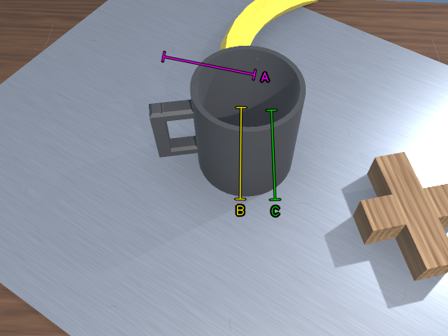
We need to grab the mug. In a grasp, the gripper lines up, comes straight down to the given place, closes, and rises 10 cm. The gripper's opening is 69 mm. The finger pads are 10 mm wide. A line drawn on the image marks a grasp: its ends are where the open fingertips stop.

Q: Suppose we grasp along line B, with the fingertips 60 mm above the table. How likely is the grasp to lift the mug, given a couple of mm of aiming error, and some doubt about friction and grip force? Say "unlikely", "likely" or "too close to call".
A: likely
